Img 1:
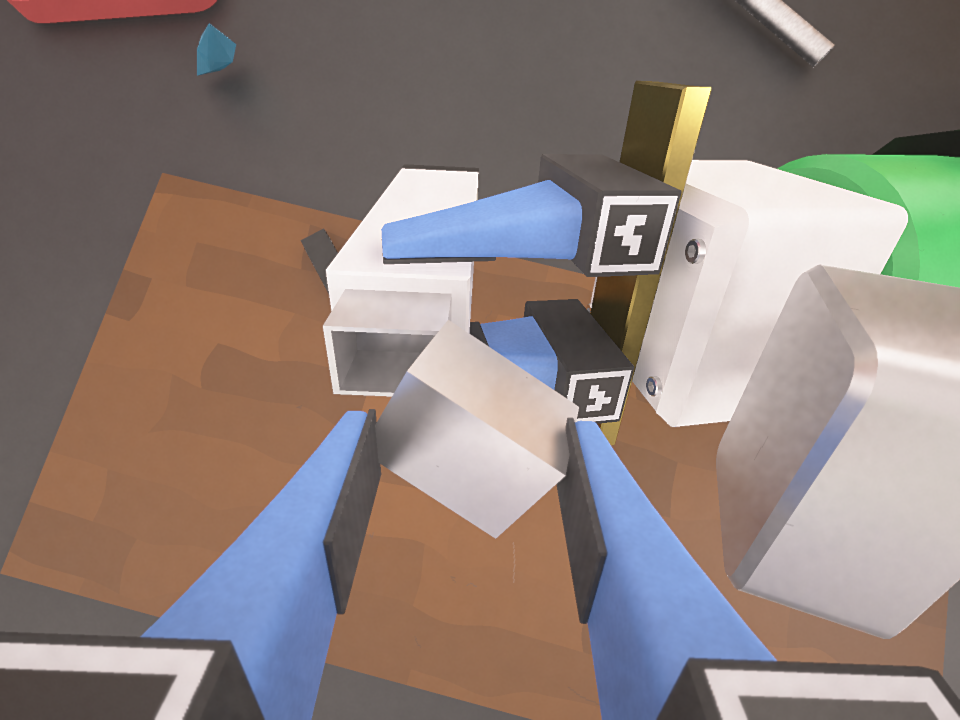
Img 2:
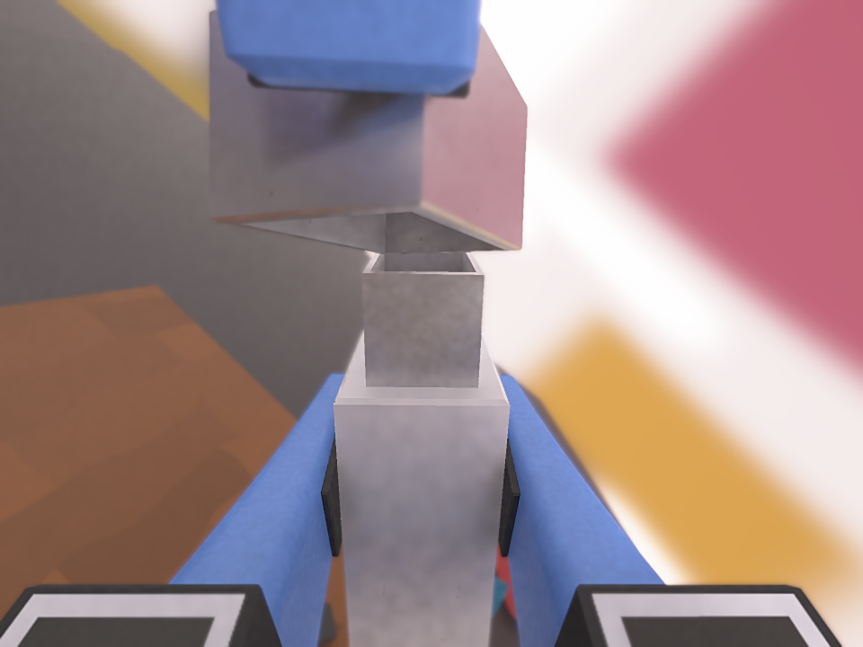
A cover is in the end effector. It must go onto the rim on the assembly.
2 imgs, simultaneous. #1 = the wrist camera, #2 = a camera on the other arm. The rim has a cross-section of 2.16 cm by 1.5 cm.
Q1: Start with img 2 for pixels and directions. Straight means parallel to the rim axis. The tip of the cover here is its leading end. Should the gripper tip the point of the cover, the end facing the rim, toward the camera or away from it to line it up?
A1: Away from it
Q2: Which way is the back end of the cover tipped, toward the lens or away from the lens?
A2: Away from the lens
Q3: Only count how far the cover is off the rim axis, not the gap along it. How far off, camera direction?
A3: 18.3 mm too close to the camera.
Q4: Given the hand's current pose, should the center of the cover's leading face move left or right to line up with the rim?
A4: Right
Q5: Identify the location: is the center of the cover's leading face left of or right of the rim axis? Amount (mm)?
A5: Left, 3.5 mm
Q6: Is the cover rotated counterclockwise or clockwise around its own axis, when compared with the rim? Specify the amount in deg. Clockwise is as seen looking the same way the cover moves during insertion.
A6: Clockwise, 27°
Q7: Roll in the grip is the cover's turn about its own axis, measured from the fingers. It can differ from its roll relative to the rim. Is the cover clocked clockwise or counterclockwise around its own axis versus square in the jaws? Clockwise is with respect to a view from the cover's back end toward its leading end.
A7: Clockwise
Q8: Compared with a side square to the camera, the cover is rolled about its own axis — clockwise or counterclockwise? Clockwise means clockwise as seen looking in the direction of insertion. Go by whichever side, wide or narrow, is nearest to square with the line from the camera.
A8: Clockwise
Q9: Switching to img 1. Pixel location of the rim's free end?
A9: (387, 364)
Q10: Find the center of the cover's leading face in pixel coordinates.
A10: (486, 399)
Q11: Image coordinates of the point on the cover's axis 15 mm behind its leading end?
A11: (458, 455)
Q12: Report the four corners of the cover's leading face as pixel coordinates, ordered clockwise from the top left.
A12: (448, 318), (579, 405), (518, 468), (403, 392)
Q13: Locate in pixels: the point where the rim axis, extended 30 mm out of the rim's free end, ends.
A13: (345, 491)
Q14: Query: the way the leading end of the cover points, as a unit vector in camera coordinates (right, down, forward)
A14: [0.29, -0.50, 0.82]
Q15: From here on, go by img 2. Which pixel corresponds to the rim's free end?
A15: (423, 257)
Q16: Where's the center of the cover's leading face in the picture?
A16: (393, 239)
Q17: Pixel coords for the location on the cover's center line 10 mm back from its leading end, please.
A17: (396, 137)
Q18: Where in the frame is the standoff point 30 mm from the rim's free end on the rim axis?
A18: (426, 13)
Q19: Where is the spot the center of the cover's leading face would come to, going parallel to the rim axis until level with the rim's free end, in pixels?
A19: (394, 290)
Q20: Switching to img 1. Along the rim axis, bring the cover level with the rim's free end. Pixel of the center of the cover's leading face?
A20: (486, 381)
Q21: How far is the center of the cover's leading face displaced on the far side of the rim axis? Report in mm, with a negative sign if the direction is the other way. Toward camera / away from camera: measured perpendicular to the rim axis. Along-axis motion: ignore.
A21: +0.5
